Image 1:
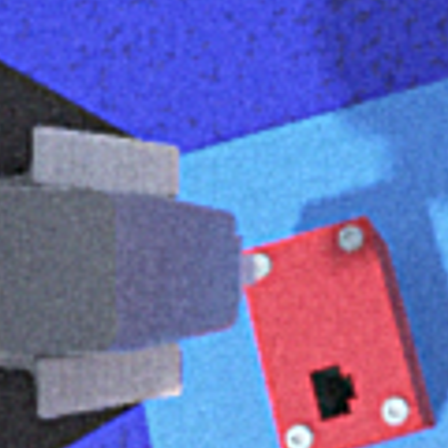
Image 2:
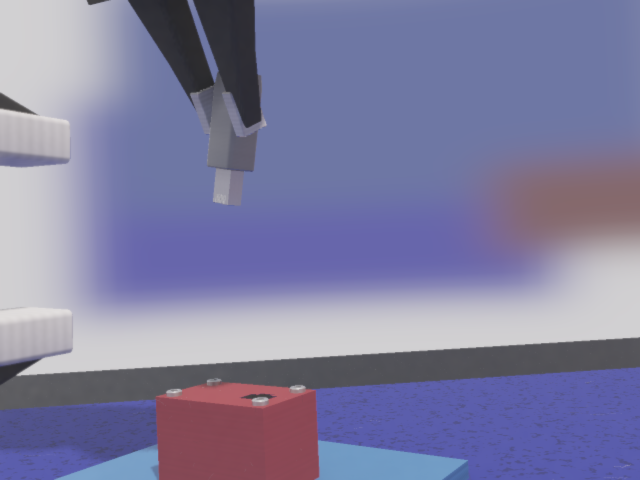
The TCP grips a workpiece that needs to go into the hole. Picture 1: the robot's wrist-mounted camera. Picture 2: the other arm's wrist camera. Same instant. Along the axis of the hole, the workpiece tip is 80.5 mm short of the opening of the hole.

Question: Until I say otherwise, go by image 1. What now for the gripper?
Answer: Swing the workpiece's rear end 2 degrees left and 11 degrees up in the image, pivoting on its tip. Roll it 16 degrees counterclockwise, as seen from its rear end. Move the workpiece 16.5 mm down in the image. Then guide it straight in.
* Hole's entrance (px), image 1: [330, 392]
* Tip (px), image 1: [223, 269]
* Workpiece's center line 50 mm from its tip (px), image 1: [76, 271]
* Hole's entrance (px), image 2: [258, 397]
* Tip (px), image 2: [226, 204]
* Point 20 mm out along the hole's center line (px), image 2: [255, 348]
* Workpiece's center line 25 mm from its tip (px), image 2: [232, 145]
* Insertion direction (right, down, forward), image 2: [0.05, 1.00, -0.02]
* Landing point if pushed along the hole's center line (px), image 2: [234, 392]
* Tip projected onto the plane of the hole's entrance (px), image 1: [330, 328]
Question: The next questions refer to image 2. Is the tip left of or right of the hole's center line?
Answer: Left
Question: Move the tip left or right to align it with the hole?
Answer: Right
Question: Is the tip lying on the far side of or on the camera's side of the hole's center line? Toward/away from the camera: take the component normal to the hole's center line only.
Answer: Far side
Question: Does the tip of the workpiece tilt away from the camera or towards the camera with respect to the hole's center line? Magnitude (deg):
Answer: Away, 8 degrees
